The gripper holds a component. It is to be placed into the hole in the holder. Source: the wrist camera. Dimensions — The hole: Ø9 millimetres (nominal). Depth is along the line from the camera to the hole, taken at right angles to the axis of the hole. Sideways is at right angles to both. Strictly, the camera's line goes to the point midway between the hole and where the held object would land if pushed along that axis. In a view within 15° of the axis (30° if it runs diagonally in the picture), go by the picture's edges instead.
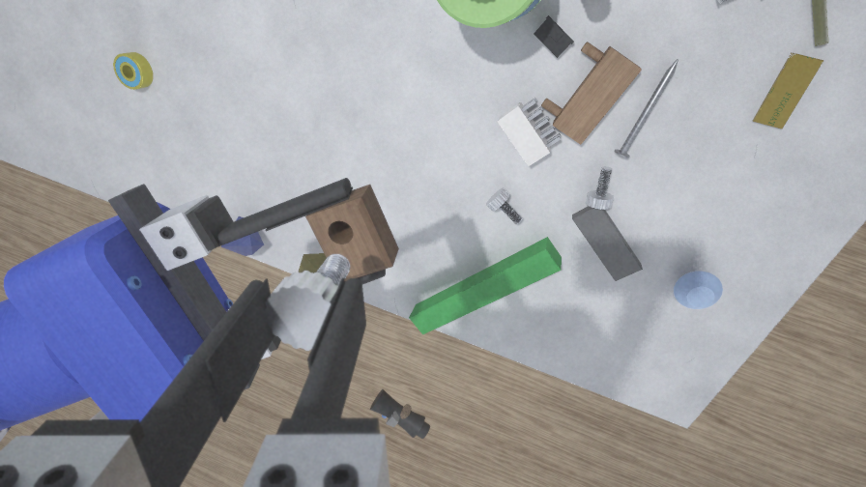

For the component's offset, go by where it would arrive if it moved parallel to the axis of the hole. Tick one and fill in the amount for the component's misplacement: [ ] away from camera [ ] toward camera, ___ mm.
Toward camera, 3.0 mm

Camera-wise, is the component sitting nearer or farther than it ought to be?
nearer

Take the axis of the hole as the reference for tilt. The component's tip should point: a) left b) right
a

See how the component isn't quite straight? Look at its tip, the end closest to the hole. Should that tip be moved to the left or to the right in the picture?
Left
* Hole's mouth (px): (340, 232)
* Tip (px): (338, 264)
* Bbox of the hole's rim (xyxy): [328, 220, 353, 244]
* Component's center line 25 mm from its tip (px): (307, 310)
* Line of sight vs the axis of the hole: 28°
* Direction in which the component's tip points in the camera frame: [0.13, -0.42, 0.90]
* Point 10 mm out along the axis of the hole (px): (332, 244)
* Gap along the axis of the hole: 24.4 mm
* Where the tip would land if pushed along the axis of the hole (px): (356, 233)
